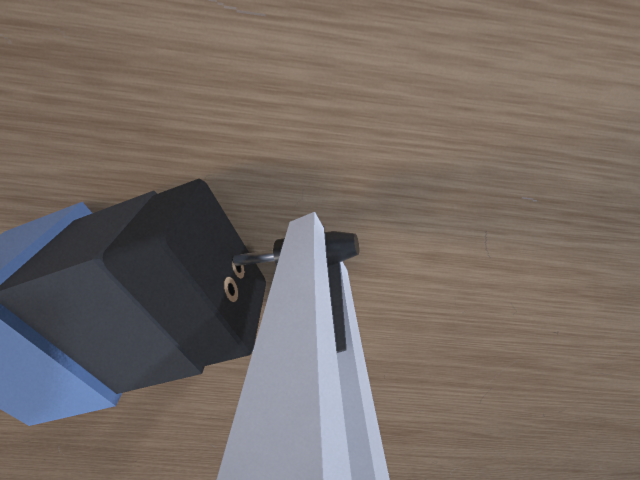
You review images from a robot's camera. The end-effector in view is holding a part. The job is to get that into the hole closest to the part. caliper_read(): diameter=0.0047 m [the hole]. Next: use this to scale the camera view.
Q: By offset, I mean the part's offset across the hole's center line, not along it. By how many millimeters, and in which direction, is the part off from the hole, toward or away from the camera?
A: 2.0 mm toward the camera
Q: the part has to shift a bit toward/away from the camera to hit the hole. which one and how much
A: away, 2.0 mm
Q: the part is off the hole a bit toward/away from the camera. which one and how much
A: toward, 2.0 mm
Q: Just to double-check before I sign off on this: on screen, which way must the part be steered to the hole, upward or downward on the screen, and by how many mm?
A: Downward, 2.6 mm
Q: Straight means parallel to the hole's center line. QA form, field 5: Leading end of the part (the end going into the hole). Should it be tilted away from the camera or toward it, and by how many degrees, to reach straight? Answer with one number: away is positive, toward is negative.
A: -6°
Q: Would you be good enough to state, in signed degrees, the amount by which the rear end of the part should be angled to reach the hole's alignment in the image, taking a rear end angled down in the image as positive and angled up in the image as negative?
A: -8°
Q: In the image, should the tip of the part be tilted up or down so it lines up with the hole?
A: down
